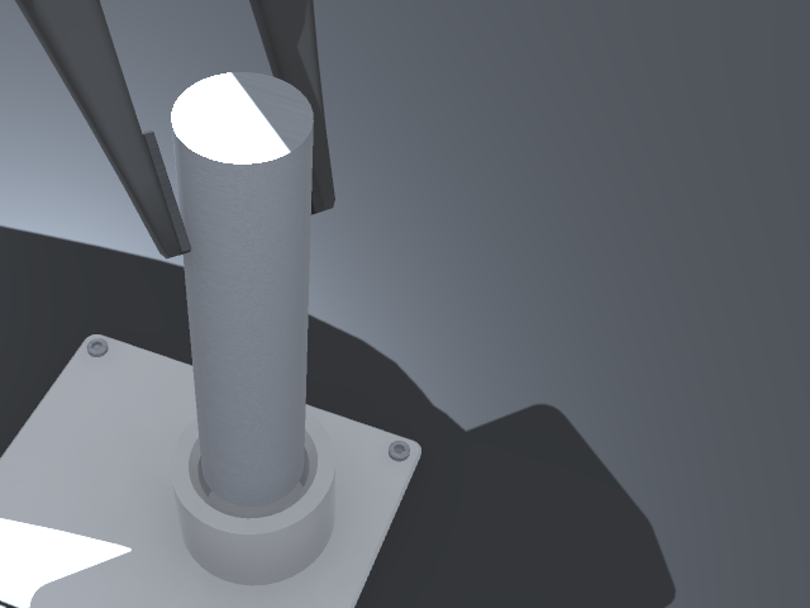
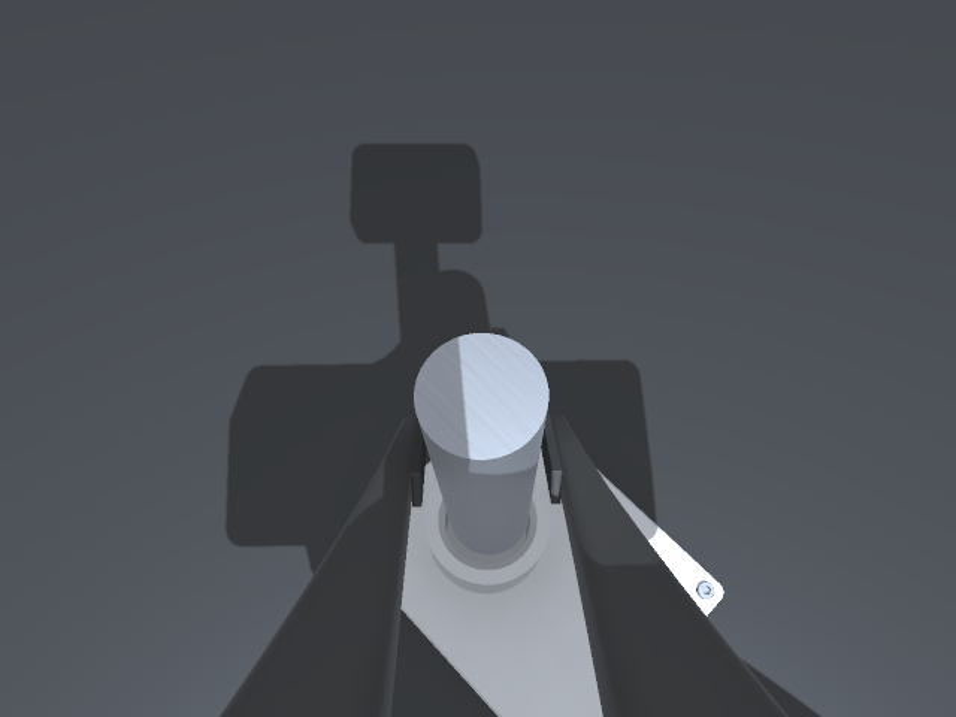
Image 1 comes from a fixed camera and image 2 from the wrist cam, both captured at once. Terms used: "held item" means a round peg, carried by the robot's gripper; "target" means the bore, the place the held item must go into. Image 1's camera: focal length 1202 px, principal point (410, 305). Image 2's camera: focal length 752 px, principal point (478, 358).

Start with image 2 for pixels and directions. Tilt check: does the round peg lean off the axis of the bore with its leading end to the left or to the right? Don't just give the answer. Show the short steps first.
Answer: Leading end at (489, 514)
50 mm back along its center line: (486, 473)
If it were straight, that would be at (492, 473)
The difference has a component of 6.6 px to the left
At about 4.06 px/mm, that's 6.6 / 4.06 = 1.6 mm
Its tail end leans asin(1.6 / 50) = 2° that way, so its leading end points to the right
Answer: right

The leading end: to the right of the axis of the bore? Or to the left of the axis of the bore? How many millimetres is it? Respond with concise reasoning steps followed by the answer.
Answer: Leading end at (489, 514), bore at (487, 519)
Gap along the axis ≈ 1.5 mm
Pushed straight in, it lands at (488, 515)
Its miss has a component of 1.4 px to the right
Scale that way ≈ 3.24 px/mm
Offset = 1.4 / 3.24 = 0.4 mm
Answer: right, 0.4 mm

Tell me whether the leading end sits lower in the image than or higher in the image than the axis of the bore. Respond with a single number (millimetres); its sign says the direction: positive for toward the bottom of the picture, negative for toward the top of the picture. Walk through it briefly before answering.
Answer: Leading end at (489, 514), bore at (487, 519)
Gap along the axis ≈ 1.5 mm
Pushed straight in, it lands at (488, 515)
Its miss has a component of 3.5 px toward the top of the picture
Scale that way ≈ 3.25 px/mm
Offset = 3.5 / 3.25 = 1.1 mm
Answer: -1.1
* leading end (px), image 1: (253, 462)
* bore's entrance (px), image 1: (253, 462)
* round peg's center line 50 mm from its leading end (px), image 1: (249, 326)
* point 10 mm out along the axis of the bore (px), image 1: (251, 438)
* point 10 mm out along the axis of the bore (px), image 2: (488, 512)
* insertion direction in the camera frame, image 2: [-0.01, 0.40, 0.92]
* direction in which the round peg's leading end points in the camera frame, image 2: [0.03, 0.39, 0.92]
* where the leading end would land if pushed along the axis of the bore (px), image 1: (253, 466)

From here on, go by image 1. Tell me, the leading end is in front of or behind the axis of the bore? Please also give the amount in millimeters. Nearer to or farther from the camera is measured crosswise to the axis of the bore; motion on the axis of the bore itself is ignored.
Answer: in front, 1.1 mm

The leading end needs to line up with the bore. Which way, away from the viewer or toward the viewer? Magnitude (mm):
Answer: away, 1.1 mm

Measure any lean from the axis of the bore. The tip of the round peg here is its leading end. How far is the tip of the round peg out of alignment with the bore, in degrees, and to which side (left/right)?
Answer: 2 degrees, left

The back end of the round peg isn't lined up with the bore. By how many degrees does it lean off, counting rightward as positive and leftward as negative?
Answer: +2°
